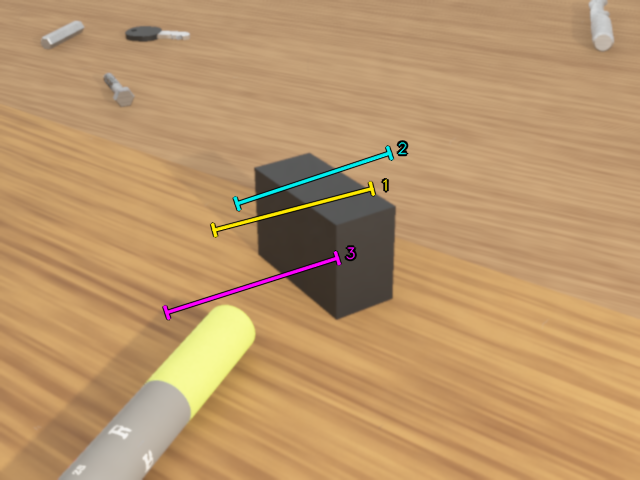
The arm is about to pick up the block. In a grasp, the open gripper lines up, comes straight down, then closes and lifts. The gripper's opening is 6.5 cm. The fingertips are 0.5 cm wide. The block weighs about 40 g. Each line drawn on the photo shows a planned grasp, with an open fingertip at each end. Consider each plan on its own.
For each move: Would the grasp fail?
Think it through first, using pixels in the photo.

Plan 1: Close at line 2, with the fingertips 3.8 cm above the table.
Open fingertips: (237, 203) and (389, 153)
Way in: clear.
Between the pads: nothing. They close 0.2 cm short of it.
Answer: Yes.

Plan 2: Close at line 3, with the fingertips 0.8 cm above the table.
Open fingertips: (166, 312) and (337, 258)
Way in: a finger hits the block at (335, 185).
Answer: Yes.
